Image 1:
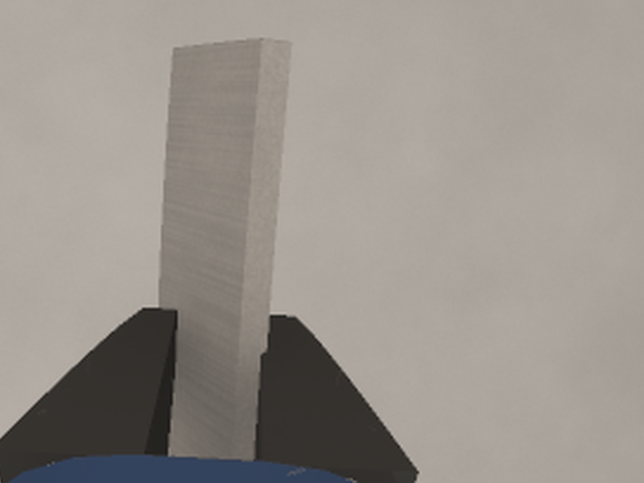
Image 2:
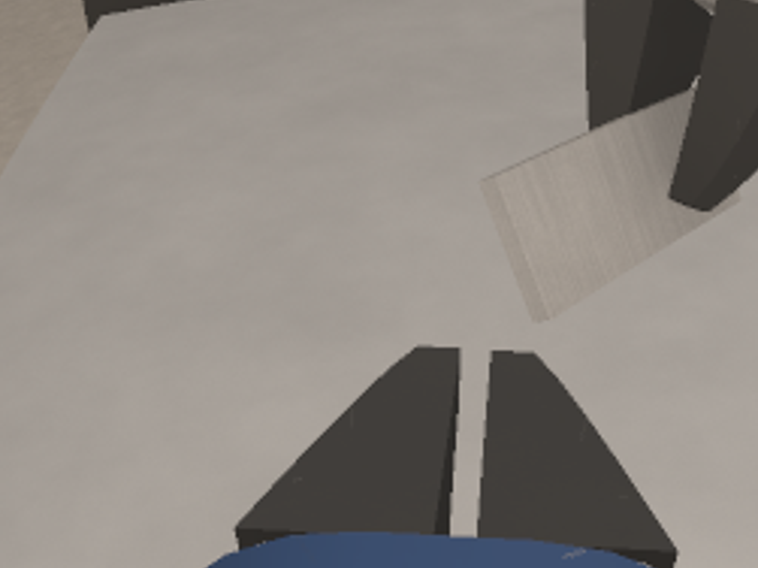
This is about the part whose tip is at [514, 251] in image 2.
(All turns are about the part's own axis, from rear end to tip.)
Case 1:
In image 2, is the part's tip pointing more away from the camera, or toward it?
toward

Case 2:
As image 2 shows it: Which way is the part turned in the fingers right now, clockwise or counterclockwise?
counterclockwise

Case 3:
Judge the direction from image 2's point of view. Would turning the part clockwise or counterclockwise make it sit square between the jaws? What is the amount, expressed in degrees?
clockwise, 31 degrees

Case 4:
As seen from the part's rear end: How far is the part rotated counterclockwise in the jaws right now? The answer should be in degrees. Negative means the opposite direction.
-31

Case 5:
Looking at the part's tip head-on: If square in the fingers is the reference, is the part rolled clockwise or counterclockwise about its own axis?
counterclockwise
